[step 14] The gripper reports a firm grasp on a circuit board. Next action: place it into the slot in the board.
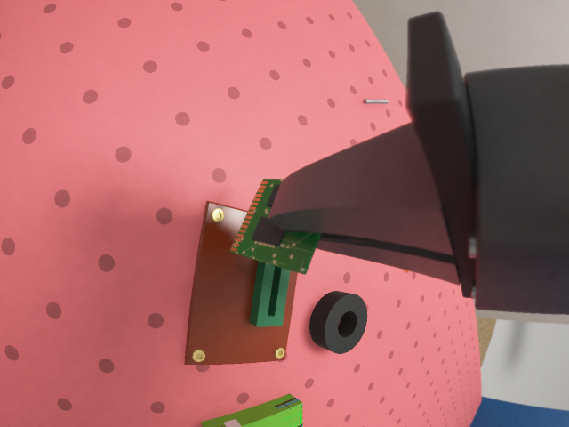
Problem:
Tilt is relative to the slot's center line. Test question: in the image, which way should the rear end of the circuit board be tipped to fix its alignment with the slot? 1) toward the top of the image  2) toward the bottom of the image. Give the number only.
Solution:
1
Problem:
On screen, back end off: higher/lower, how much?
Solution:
Lower, 7°
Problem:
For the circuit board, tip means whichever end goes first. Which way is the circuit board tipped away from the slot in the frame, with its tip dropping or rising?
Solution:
rising
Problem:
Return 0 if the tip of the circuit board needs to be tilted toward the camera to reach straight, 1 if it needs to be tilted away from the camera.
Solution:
1
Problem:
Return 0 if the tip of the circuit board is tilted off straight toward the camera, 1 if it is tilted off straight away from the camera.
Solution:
0
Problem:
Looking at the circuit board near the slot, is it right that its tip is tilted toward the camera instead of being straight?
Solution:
Yes
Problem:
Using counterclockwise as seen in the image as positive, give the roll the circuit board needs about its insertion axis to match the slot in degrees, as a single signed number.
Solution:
15
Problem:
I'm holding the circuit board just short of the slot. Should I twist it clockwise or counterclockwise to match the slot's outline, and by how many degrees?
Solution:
Counterclockwise, 15 degrees.
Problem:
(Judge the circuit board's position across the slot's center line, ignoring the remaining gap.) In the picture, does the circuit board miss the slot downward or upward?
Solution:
It misses upward in the picture.
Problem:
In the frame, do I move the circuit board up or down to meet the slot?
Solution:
down
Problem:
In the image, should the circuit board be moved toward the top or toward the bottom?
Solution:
Bottom
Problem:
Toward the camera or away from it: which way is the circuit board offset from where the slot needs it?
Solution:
Toward
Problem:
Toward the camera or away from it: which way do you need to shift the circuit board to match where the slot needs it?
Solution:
Away
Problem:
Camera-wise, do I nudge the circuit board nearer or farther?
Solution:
farther
